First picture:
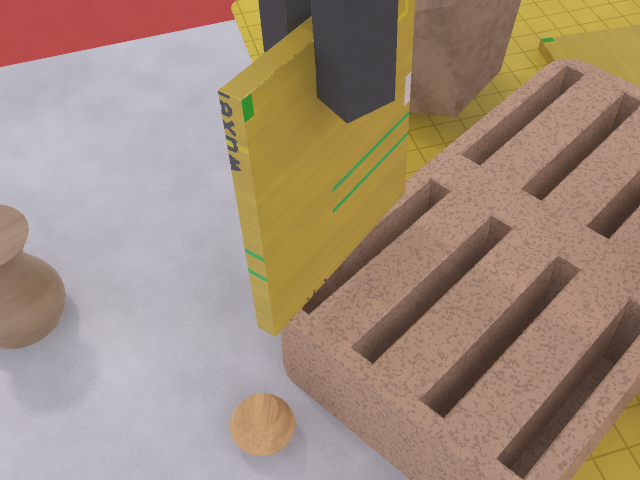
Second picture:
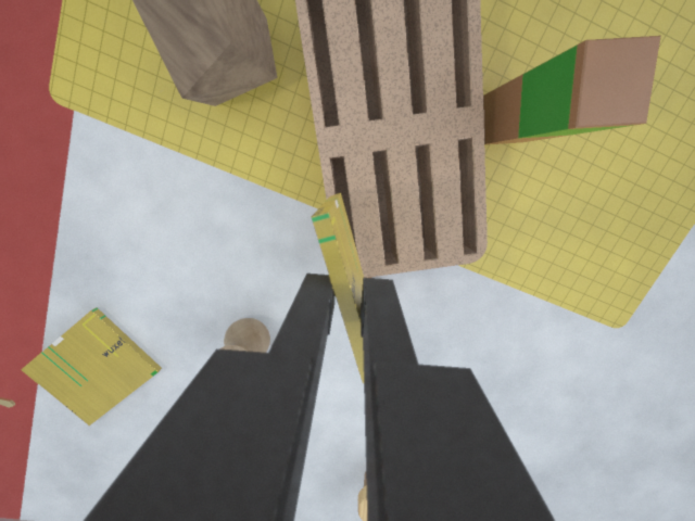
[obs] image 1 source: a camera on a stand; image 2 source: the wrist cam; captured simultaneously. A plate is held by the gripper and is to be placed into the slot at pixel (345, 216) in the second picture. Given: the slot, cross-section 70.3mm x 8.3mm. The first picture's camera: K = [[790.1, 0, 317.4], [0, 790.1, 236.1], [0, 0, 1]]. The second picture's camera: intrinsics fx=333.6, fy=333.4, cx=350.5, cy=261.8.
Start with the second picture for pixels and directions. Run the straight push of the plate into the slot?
Not yet. Swing the plate's back end 2° right, pivoting on its leading end. Roll it 8° clockwise, as seen from its back end. Move the plate 3.6 mm left and 19.0 mm up in the image. Then push it straight in.

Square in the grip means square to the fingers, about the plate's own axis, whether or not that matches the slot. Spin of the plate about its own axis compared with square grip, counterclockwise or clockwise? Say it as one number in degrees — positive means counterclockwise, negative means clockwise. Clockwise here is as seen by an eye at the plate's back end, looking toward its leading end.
20
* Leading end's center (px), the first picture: (336,255)
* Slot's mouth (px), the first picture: (374,240)
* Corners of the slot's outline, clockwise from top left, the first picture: (288,298), (431,178), (450,189), (308,313)
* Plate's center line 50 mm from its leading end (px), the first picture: (331,126)
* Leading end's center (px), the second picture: (351,250)
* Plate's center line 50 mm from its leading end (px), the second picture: (349,276)
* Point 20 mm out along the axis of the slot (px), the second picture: (345,221)
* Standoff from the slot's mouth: 10.4 mm
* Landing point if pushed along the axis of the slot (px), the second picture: (350,246)
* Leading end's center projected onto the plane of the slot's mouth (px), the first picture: (336,276)

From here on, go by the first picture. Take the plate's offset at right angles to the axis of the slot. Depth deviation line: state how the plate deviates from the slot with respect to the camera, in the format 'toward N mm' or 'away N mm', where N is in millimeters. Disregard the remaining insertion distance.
toward 15.4 mm

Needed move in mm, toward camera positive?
-15.4 mm

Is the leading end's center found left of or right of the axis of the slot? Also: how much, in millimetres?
Left, 11.6 mm

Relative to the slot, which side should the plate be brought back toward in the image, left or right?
Right

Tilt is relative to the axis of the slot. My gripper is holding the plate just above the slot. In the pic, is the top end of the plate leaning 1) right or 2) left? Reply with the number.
2

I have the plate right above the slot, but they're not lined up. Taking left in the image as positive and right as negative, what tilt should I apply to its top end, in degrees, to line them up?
-2°
